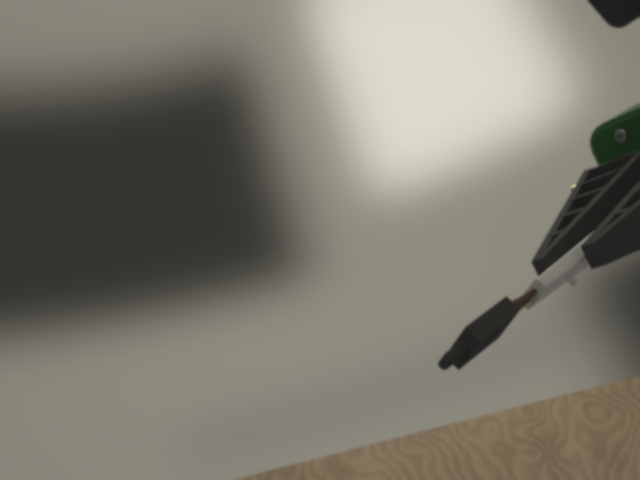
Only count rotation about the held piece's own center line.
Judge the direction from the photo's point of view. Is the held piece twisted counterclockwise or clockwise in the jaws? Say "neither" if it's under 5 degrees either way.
Counterclockwise

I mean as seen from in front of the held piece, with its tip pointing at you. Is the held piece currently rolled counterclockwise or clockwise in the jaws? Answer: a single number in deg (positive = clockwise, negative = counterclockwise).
-29

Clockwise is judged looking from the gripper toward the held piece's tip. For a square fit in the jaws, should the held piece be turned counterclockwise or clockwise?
Counterclockwise

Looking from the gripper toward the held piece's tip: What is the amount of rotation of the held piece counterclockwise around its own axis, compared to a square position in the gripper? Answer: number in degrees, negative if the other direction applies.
-29
